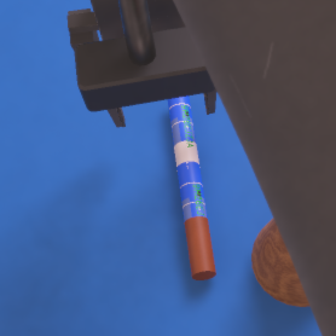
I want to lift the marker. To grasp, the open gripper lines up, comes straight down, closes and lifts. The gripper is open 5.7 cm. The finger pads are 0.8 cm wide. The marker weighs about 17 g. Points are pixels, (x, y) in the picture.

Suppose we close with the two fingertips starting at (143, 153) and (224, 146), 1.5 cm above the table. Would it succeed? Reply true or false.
false
